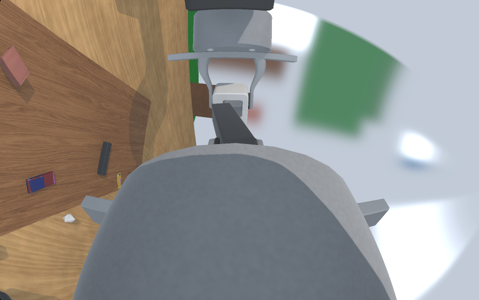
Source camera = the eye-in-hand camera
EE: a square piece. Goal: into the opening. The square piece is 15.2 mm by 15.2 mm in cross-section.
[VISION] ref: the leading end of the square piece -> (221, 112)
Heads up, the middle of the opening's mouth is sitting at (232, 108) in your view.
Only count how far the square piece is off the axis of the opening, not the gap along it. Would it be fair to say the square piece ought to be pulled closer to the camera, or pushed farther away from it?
pushed

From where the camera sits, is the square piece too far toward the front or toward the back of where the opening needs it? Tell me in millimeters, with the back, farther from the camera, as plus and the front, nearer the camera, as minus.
-1.8 mm

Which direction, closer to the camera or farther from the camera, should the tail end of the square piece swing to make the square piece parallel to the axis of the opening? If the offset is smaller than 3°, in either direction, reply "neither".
farther

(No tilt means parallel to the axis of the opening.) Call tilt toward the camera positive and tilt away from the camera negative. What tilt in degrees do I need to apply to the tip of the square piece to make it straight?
+15.4°

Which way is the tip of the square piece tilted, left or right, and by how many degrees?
Left, 10.7 degrees

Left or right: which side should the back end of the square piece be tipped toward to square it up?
Left

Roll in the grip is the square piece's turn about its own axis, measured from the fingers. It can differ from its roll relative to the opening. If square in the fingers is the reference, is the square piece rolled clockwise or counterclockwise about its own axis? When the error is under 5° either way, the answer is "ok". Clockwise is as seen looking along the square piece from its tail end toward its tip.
ok

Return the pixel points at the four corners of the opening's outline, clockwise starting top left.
(222, 100), (242, 100), (242, 117), (223, 117)

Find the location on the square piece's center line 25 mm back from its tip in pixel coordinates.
(225, 122)

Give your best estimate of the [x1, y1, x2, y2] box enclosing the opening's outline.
[222, 100, 242, 117]

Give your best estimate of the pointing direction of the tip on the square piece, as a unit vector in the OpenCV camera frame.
[-0.22, -0.47, 0.85]

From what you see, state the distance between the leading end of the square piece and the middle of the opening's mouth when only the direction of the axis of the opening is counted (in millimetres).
10.9

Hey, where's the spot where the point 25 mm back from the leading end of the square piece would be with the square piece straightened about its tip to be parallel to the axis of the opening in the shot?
(218, 130)

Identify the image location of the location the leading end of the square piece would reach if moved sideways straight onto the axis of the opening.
(232, 115)

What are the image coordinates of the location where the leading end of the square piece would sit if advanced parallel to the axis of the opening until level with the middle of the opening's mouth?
(222, 105)
